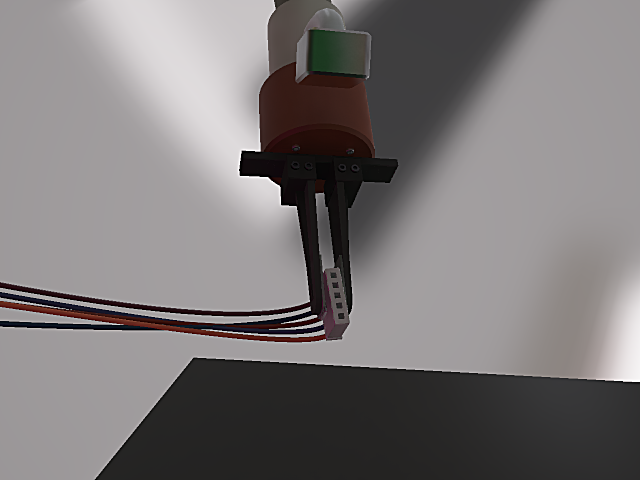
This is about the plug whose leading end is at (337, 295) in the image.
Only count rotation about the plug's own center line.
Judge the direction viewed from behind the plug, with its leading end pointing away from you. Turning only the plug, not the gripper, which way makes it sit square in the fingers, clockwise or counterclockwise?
counterclockwise

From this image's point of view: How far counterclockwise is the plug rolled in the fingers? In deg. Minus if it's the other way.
5
